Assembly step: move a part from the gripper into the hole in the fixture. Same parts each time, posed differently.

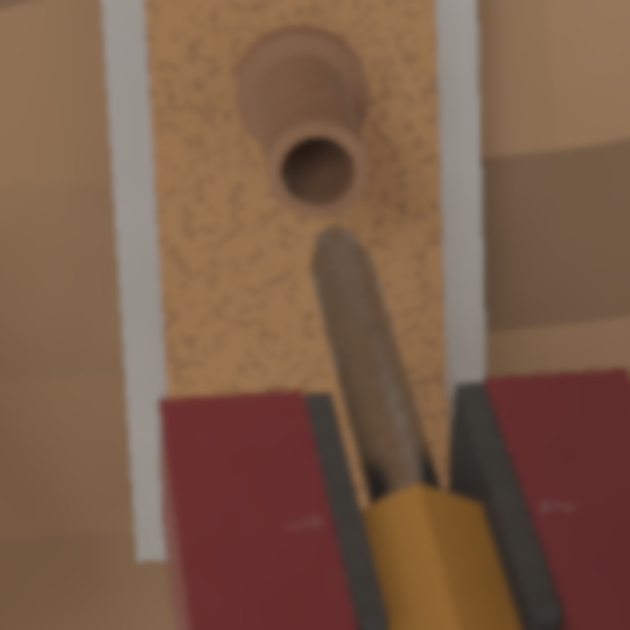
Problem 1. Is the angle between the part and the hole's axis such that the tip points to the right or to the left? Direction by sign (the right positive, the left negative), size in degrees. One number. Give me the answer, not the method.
-2.5

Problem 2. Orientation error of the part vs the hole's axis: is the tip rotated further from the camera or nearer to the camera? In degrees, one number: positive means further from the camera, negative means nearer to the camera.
-17.4

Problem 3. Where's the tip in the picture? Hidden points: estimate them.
(334, 240)

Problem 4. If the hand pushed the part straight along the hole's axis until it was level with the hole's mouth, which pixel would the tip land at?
(314, 146)

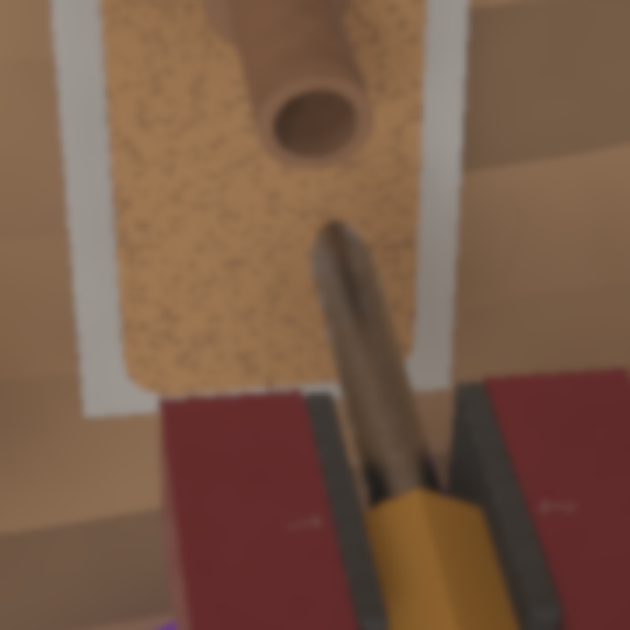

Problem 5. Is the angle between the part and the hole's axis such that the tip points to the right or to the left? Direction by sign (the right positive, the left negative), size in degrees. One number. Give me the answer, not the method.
0.4

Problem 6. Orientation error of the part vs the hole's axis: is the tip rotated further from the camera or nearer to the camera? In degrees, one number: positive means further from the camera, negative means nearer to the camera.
-2.0

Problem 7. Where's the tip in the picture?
(334, 234)

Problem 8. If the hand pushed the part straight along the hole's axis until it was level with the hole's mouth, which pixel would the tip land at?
(330, 219)

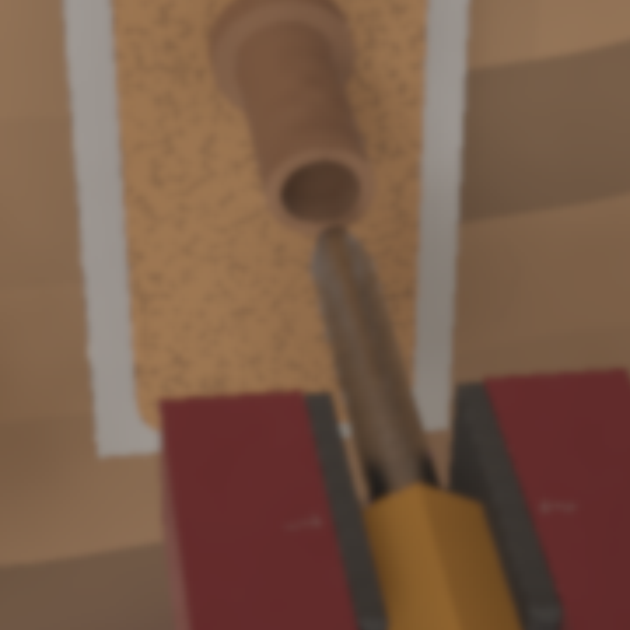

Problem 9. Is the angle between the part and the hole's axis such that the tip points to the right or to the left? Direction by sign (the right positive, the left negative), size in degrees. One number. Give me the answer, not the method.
0.0

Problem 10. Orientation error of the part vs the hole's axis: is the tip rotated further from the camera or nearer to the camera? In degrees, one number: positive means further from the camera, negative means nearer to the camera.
0.0

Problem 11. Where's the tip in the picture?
(334, 240)

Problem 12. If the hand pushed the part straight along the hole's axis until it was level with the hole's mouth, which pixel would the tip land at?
(320, 191)

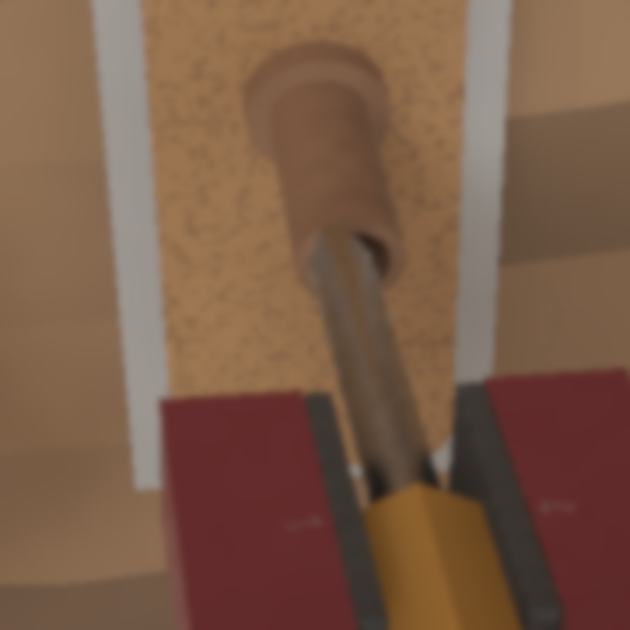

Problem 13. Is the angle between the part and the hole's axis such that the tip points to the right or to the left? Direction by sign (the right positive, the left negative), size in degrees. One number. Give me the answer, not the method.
-2.5

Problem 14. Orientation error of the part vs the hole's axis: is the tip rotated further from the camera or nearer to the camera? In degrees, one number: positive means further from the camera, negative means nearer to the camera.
1.4

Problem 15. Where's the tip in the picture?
(334, 240)

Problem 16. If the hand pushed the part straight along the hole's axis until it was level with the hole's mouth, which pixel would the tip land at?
(330, 221)

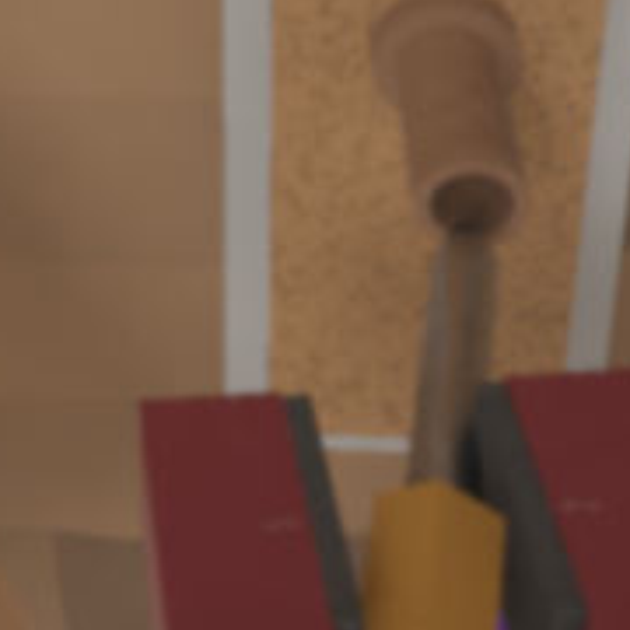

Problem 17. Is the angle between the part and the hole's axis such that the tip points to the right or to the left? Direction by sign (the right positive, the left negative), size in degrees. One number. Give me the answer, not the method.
10.8

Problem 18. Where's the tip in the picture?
(468, 235)

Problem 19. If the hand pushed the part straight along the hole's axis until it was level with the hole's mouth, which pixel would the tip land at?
(465, 217)

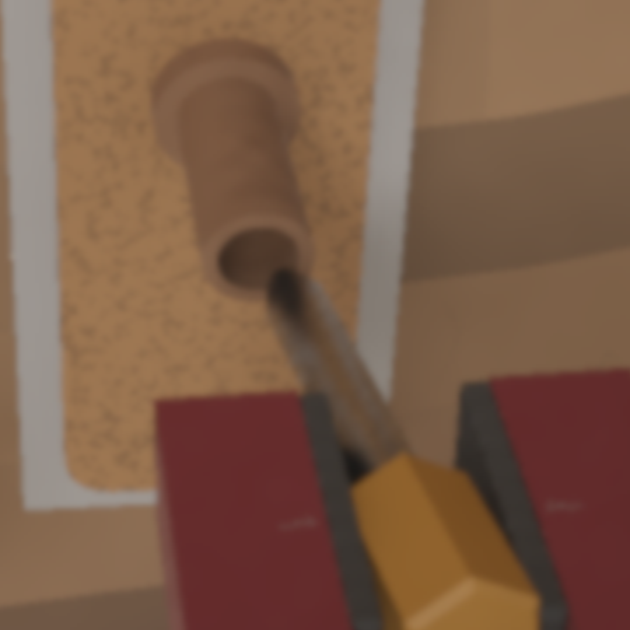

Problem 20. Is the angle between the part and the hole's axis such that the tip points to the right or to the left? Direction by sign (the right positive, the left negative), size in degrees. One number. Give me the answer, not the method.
-8.7

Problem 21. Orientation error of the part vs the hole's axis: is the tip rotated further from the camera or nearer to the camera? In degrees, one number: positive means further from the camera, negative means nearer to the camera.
10.0

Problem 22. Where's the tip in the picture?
(284, 284)

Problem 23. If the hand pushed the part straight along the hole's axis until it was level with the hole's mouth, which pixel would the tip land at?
(283, 279)

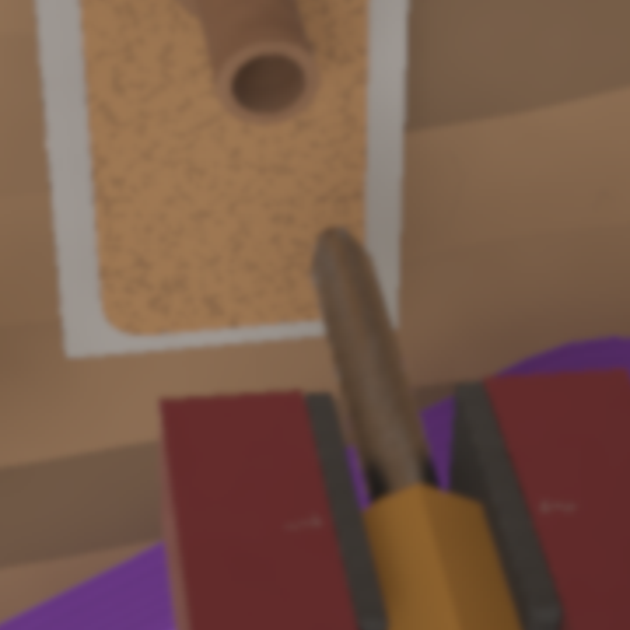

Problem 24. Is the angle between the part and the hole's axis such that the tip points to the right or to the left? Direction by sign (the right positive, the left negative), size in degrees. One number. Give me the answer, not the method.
0.6

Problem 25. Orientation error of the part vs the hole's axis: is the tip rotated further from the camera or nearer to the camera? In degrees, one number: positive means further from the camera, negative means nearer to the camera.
0.5

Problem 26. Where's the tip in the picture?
(334, 240)

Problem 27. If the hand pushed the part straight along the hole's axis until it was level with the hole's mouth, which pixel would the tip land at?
(292, 98)
